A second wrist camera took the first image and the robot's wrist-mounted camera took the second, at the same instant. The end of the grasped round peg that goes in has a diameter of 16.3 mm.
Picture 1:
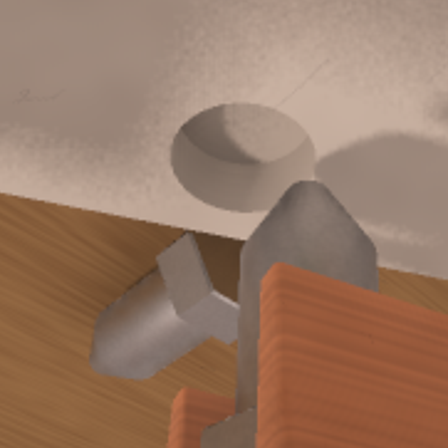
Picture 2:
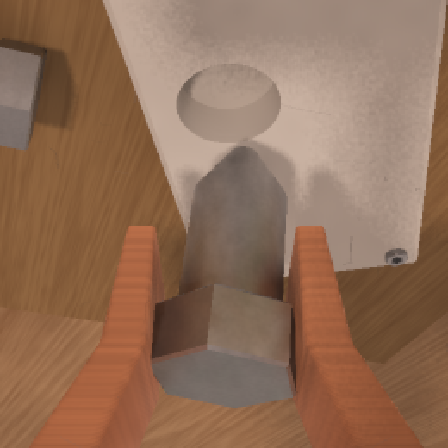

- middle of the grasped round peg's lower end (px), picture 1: [307, 194]
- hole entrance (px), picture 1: [243, 161]
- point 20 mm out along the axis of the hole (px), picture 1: [238, 280]
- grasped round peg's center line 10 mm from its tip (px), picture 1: [308, 260]
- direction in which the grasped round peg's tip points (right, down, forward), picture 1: [-0.01, -0.85, 0.53]
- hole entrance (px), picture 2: [228, 105]
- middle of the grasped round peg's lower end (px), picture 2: [244, 156]
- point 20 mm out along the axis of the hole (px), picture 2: [232, 191]
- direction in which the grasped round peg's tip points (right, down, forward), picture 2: [0.09, -0.82, 0.57]
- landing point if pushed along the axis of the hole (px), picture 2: [242, 137]
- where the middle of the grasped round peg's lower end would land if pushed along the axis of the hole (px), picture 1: [307, 166]
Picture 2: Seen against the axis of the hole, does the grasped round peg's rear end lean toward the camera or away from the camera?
away
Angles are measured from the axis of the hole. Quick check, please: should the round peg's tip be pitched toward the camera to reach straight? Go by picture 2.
No
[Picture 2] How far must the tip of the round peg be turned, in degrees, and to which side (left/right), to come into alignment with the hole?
7 degrees, left
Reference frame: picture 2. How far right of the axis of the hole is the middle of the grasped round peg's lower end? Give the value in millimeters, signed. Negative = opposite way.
2.2
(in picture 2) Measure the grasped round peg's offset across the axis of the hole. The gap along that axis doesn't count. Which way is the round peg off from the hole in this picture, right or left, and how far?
Right, 2.2 mm
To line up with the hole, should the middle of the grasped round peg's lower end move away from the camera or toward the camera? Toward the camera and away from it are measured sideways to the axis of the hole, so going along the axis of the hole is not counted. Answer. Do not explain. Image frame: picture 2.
toward
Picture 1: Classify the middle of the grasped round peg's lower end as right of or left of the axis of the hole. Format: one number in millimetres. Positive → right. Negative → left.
8.1
